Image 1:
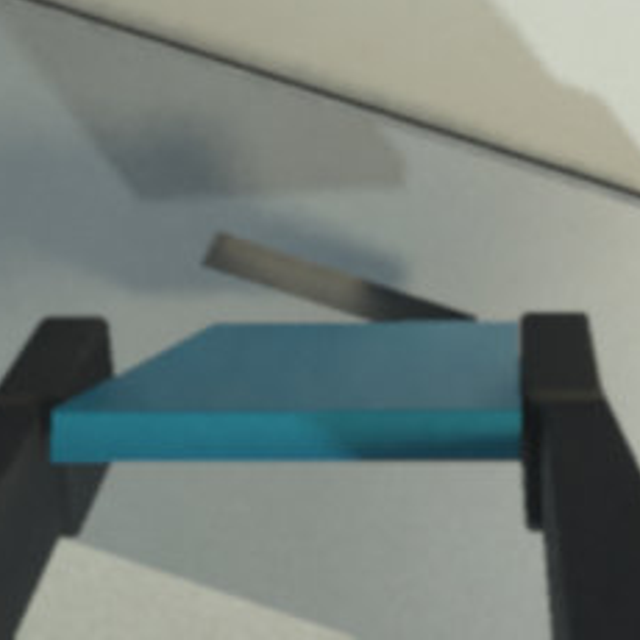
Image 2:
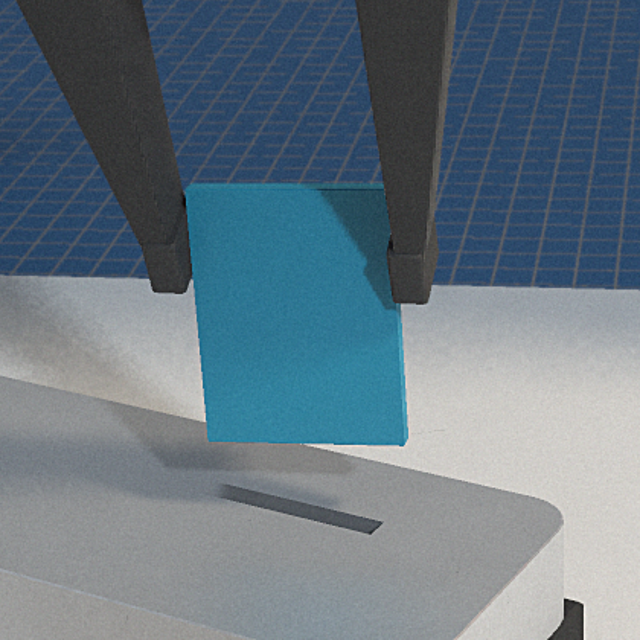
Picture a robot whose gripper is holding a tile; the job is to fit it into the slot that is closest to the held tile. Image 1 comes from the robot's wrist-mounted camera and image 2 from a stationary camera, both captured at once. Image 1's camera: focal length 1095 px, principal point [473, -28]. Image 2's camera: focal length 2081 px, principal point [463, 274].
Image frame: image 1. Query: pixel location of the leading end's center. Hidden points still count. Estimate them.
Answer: [365, 338]

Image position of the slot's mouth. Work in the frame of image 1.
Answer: [338, 290]

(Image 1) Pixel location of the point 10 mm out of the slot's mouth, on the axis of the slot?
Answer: [331, 302]

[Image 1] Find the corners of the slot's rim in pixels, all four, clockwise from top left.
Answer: [212, 229], [478, 316], [466, 353], [200, 265]

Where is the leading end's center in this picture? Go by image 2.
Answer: [307, 440]

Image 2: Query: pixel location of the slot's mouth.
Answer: [289, 506]

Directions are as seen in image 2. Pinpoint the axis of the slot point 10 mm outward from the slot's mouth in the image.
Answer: [286, 467]

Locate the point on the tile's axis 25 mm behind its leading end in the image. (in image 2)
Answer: [299, 333]

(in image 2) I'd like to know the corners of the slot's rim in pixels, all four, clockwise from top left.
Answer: [196, 492], [211, 480], [384, 522], [370, 534]

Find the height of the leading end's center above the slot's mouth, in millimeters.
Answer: 19.0 mm

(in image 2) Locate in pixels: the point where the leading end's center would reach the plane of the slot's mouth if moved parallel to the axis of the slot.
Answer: [312, 516]

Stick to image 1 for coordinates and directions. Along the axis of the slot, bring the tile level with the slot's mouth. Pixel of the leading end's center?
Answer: [376, 312]

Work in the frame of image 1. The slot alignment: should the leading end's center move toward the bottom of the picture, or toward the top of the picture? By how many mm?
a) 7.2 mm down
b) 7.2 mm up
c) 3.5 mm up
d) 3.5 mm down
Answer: c

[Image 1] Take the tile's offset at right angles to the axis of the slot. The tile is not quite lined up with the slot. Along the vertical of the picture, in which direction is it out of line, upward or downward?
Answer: Downward

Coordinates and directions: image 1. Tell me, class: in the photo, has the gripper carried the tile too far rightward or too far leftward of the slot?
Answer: It has carried it too far rightward.

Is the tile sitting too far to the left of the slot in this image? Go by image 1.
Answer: No

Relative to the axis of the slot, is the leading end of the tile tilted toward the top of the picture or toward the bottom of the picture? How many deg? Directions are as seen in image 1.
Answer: Down, 4°

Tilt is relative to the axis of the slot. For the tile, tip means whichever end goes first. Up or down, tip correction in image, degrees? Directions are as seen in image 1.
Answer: Up 4°

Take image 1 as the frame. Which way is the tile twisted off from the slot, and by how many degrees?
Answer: Counterclockwise, 18°

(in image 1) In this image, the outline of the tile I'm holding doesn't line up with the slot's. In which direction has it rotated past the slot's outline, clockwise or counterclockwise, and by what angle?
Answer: Counterclockwise, 18°.

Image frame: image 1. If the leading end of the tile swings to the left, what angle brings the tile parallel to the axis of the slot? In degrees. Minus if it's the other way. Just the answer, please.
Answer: 2

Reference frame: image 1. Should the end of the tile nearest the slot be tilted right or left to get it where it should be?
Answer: left

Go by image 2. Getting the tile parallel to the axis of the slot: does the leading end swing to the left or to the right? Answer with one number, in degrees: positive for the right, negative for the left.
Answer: -1
